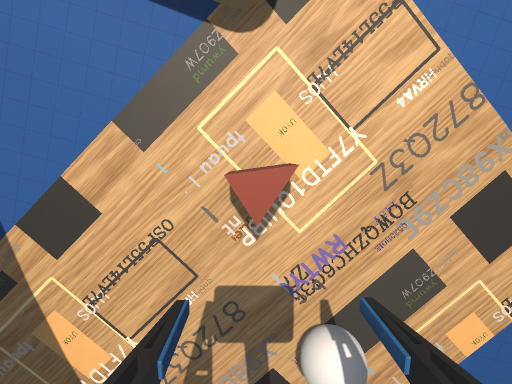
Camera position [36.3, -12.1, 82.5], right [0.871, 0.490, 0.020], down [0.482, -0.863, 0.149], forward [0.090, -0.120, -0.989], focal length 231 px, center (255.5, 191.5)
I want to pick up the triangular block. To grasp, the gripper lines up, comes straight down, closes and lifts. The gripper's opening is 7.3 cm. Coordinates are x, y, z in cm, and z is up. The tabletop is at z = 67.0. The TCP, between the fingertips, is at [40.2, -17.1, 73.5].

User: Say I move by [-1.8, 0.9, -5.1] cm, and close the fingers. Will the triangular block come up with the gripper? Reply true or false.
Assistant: false

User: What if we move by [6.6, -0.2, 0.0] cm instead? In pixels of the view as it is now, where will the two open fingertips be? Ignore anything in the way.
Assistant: [318, 373] and [476, 370]

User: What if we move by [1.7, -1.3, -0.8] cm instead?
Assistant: [214, 333] and [367, 330]

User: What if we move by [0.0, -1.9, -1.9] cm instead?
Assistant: [182, 313] and [322, 311]

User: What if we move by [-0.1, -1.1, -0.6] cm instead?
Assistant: [180, 315] and [339, 313]
